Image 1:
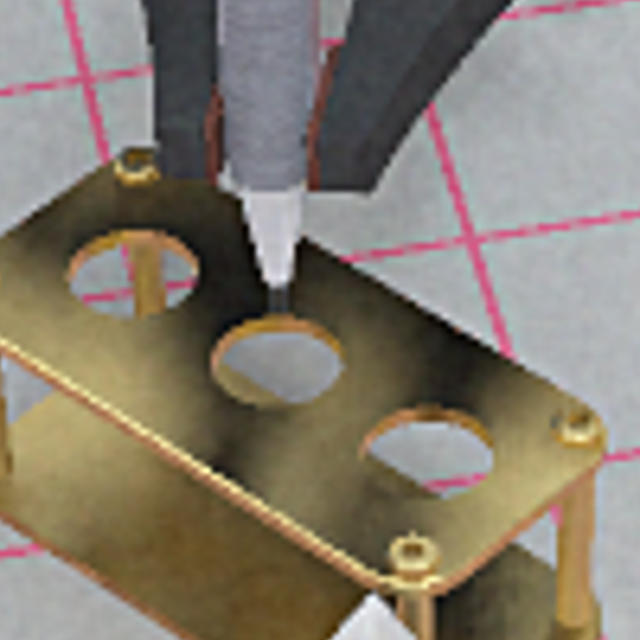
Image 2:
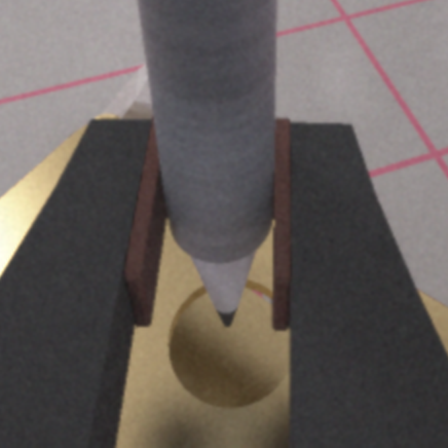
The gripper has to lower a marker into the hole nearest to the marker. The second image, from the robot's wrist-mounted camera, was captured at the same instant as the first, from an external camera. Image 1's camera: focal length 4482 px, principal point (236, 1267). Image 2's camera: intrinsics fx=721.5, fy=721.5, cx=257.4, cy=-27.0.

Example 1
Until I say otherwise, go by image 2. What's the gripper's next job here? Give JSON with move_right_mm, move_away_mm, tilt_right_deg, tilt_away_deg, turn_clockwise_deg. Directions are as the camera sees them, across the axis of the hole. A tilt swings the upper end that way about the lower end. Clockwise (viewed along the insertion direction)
{"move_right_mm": 0.5, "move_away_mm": 1.4, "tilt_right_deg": 0, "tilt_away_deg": 0, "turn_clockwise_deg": 0}

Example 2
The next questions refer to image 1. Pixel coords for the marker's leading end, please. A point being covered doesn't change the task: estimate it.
(278, 312)

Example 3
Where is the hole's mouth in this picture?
(277, 361)

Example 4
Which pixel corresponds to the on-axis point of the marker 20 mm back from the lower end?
(273, 199)

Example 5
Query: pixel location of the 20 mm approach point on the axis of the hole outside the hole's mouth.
(271, 250)

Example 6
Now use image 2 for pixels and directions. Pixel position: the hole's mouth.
(231, 338)

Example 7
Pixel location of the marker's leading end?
(227, 323)

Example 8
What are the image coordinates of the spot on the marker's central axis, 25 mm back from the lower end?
(221, 219)

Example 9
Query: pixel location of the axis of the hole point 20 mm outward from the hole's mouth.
(227, 265)

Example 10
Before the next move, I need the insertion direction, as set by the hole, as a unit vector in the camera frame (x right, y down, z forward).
[0.00, 0.78, 0.62]

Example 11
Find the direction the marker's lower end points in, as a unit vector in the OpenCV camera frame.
[0.00, 0.78, 0.62]

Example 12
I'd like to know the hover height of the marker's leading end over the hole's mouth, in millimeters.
8

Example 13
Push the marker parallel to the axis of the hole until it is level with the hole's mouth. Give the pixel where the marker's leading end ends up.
(229, 348)

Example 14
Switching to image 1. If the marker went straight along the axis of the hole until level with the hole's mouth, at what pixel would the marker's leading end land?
(281, 354)
